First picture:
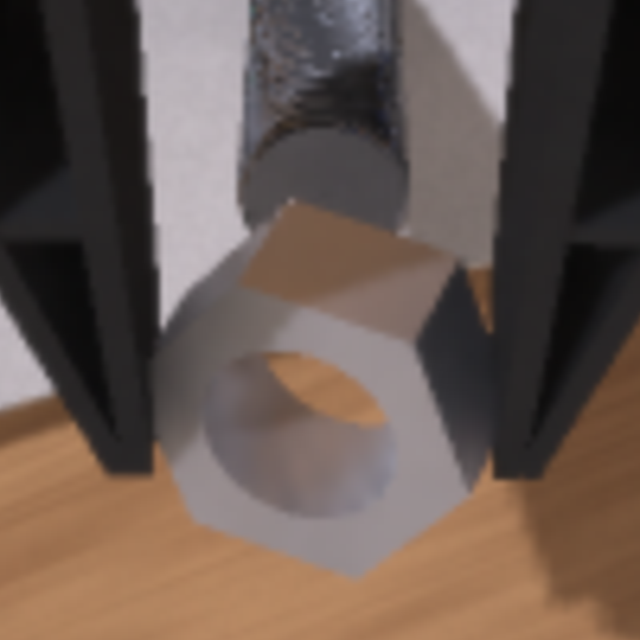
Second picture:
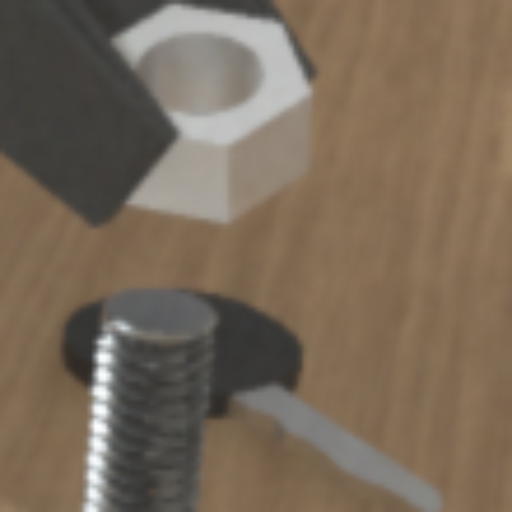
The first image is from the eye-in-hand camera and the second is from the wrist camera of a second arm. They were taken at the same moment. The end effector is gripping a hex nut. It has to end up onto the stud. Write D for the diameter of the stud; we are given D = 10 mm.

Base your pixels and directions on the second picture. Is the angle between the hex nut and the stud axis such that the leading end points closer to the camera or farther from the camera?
farther

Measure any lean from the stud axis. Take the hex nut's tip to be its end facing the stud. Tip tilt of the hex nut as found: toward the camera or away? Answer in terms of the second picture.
As found, the tip is tilted 19° away from the camera.
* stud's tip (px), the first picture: [323, 200]
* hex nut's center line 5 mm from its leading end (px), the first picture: [320, 397]

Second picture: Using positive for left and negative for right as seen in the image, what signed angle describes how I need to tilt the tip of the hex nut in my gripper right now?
4°
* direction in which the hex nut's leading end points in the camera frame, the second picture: [0.02, 0.78, 0.63]
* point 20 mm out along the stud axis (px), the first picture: [321, 372]

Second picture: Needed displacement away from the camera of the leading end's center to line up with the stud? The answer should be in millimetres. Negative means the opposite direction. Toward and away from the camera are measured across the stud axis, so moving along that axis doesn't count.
-0.5
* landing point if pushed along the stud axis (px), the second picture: [184, 310]
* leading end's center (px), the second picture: [199, 152]
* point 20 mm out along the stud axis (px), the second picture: [180, 88]
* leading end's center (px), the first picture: [350, 344]
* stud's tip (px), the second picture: [159, 310]
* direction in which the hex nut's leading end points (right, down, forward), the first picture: [0.33, -0.66, 0.68]
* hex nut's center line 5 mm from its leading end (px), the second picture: [199, 106]
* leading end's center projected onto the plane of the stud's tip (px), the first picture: [349, 223]
